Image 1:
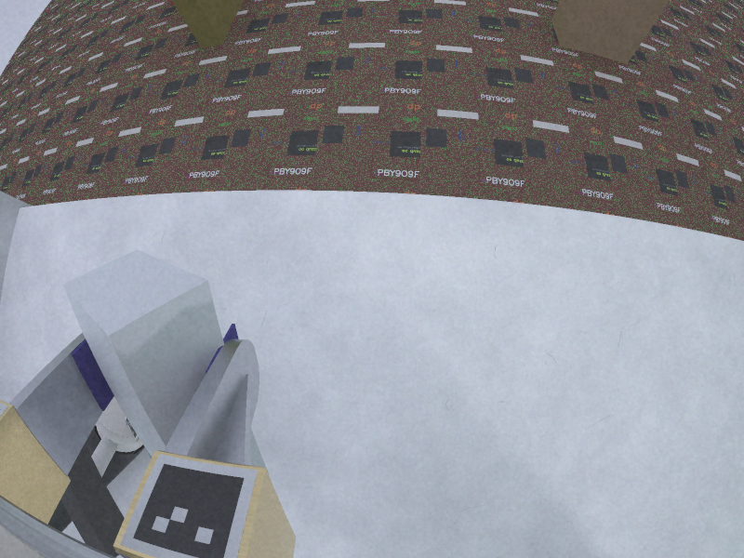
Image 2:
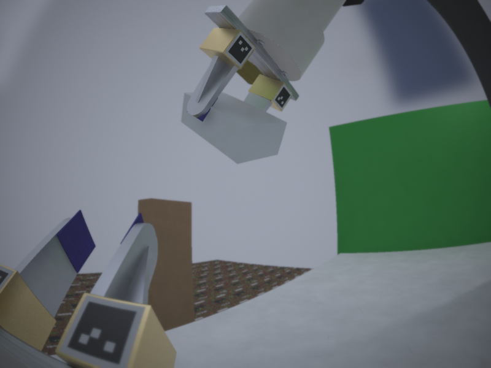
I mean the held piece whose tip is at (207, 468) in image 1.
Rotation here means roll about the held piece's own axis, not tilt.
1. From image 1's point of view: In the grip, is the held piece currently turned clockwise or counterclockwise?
Clockwise
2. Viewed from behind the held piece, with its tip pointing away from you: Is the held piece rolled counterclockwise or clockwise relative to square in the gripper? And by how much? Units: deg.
Clockwise, 30°
